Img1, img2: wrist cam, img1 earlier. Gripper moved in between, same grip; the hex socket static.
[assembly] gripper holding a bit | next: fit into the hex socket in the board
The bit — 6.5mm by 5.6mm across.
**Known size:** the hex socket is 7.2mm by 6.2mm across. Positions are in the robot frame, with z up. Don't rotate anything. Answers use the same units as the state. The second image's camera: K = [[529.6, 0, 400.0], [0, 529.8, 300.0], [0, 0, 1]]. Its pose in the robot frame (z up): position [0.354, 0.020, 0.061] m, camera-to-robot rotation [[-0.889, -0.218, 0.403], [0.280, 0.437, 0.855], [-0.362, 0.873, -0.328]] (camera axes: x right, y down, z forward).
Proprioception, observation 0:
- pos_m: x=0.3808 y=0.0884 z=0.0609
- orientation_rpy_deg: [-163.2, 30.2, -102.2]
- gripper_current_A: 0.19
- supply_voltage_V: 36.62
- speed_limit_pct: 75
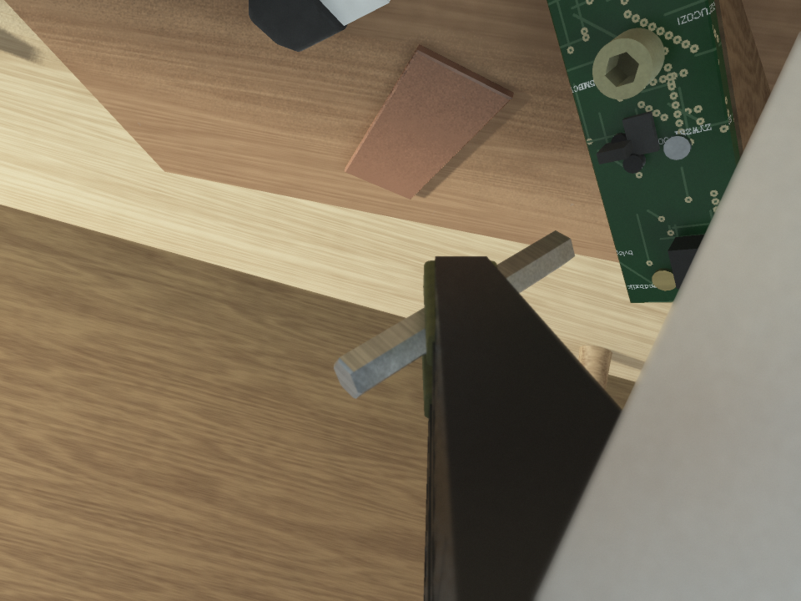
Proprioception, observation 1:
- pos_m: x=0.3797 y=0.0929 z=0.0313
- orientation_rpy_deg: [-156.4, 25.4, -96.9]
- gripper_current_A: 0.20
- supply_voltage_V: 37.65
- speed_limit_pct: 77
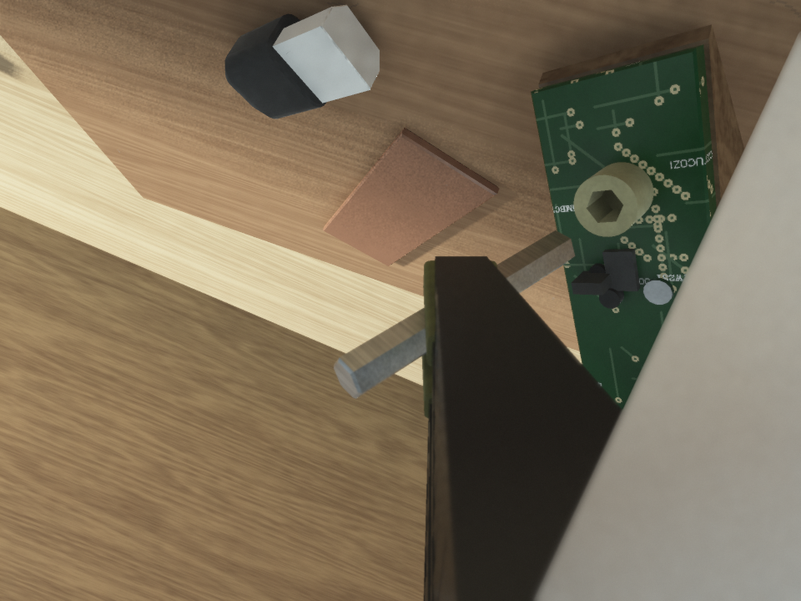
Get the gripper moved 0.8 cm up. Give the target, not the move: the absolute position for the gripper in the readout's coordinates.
x=0.3797 y=0.0929 z=0.0393
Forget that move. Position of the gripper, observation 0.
x=0.3808 y=0.0884 z=0.0609
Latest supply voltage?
37.65 V
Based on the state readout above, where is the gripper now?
x=0.3797 y=0.0929 z=0.0313
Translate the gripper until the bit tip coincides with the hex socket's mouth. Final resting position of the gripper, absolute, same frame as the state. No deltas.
x=0.3752 y=0.0983 z=0.0179
